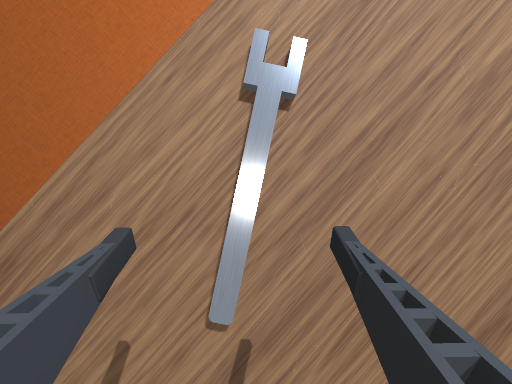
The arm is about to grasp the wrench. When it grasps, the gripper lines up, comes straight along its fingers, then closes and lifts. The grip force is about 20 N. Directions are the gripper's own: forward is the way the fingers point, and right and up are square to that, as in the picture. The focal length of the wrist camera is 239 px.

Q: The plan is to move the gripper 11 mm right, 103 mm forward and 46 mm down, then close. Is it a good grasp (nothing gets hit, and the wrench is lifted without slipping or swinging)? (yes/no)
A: no

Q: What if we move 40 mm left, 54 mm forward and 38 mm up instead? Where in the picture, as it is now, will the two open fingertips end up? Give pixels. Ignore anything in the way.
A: [98, 142] and [253, 142]

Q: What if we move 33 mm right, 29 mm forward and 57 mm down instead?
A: [214, 279] and [353, 277]

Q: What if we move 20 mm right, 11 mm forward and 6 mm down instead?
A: [180, 236] and [358, 235]

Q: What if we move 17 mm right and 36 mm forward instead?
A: [185, 205] and [339, 205]
